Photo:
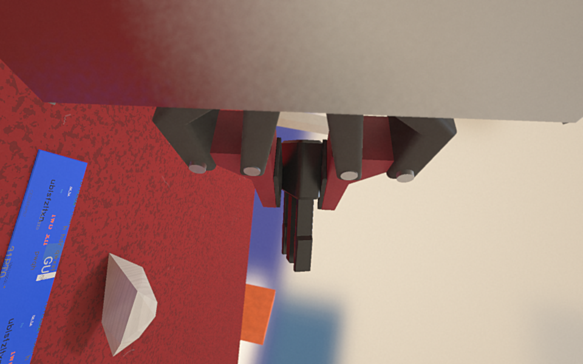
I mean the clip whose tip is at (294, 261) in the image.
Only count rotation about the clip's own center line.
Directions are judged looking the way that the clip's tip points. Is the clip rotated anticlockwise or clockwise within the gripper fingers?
Anticlockwise
